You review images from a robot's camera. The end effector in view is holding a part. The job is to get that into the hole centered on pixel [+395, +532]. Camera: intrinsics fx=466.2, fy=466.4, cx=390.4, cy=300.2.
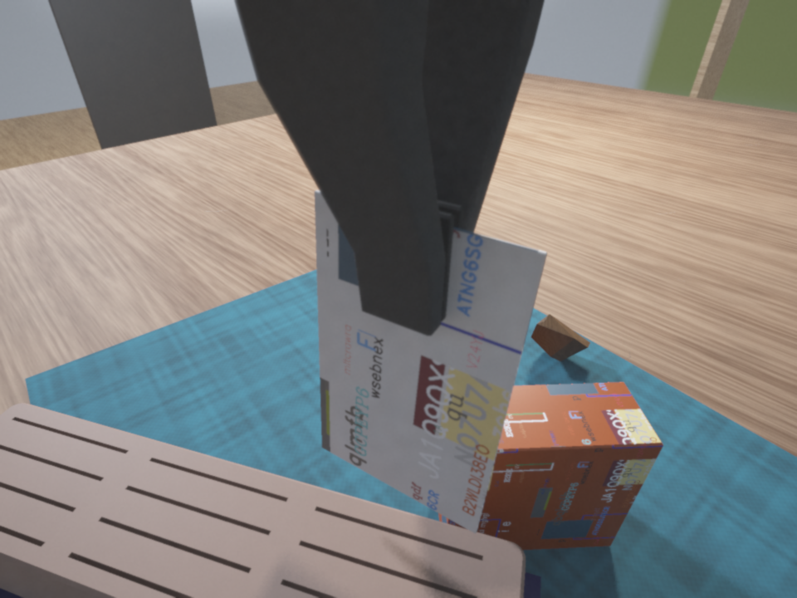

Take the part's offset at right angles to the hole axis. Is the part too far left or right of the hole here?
left

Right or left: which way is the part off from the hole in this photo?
It's off to the left.

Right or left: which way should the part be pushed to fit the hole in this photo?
It should be pushed to the right.

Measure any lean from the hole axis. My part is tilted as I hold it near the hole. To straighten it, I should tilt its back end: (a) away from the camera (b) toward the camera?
b

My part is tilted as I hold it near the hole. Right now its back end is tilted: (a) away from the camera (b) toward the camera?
a

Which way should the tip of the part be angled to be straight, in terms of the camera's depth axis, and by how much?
Away from the camera, 4°

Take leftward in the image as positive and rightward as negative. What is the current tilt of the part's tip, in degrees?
3°

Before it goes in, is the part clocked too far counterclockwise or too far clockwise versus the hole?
clockwise

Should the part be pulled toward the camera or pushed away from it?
pulled
